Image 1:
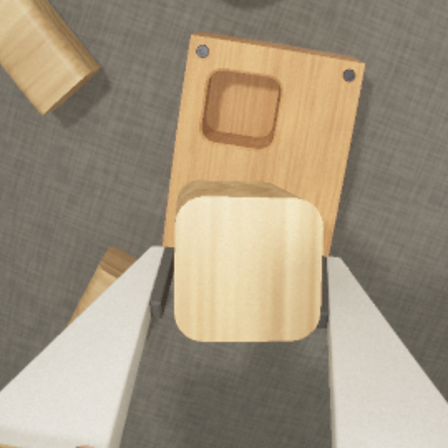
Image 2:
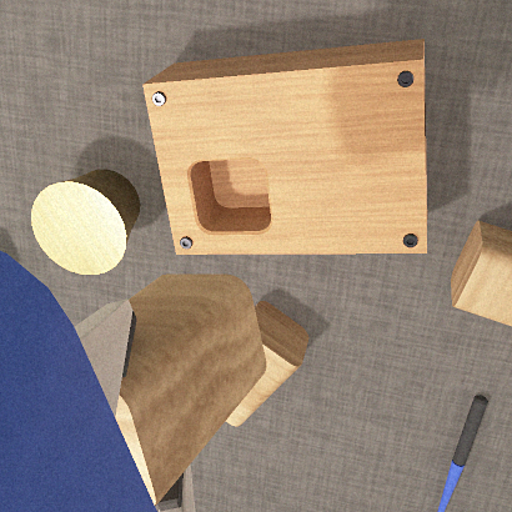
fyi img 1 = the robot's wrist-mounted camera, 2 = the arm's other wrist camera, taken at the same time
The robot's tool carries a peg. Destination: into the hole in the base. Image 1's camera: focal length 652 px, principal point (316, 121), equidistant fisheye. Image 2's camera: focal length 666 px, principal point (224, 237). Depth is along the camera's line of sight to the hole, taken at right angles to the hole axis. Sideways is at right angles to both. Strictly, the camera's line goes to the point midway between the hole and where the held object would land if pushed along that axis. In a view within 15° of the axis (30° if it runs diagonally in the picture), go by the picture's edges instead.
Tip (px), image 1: (230, 234)
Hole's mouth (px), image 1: (241, 110)
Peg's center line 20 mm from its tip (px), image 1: (236, 247)
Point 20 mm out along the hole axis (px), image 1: (239, 119)
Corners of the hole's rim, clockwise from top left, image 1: (210, 68), (283, 79), (271, 151), (199, 140)
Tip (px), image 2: (208, 326)
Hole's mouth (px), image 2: (230, 197)
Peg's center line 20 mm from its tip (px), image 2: (164, 368)
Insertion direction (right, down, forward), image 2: [0.26, -0.44, 0.86]
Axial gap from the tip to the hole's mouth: 87.7 mm
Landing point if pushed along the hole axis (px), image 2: (278, 190)
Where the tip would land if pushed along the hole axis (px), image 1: (239, 157)
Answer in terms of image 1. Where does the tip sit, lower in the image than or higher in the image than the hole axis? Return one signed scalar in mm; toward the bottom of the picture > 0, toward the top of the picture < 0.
18.6
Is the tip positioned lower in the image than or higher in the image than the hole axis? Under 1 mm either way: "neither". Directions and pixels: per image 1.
Lower
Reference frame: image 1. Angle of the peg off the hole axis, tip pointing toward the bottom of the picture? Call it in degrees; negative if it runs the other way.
12
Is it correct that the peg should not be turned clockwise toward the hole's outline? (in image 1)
No
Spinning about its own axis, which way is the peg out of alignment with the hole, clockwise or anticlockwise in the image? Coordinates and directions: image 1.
It's out anticlockwise.
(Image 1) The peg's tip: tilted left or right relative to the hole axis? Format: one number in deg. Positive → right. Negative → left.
-7
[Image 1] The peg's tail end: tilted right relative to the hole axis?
Yes
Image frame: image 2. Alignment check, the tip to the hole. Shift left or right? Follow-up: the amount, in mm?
13.9 mm left
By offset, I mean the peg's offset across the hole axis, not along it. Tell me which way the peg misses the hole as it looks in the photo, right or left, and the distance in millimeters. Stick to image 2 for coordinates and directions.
Right, 13.9 millimeters
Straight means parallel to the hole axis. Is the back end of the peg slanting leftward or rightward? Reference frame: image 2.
It slants leftward.
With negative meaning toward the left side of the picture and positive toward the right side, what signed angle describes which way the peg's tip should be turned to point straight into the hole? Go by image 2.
-13°
